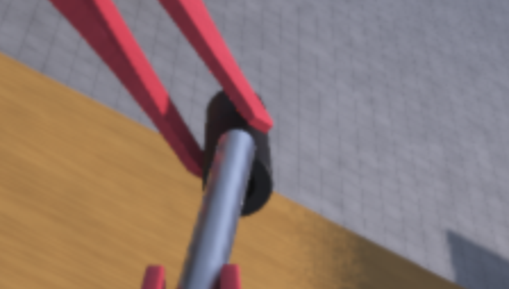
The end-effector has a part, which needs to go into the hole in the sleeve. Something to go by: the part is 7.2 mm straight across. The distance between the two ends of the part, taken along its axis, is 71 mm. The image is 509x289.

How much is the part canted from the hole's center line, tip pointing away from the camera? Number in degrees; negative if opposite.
-6.8

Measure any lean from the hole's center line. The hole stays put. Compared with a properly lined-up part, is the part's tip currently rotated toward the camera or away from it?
The tip is rotated 6.8° toward the camera.

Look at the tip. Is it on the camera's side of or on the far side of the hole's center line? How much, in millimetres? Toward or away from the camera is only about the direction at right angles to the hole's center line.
camera's side, 12 mm

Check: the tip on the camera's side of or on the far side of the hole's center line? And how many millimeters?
camera's side, 12 mm

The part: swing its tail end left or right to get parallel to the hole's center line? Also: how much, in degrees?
right, 7.2°
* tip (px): (236, 146)
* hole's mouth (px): (237, 185)
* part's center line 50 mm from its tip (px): (199, 287)
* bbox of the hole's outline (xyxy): [219, 168, 255, 201]
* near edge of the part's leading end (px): (236, 130)
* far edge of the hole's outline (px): (238, 202)
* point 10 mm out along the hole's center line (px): (238, 203)
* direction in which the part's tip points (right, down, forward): [0.12, -0.43, 0.89]
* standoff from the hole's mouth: 12 mm
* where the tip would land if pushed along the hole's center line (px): (236, 127)
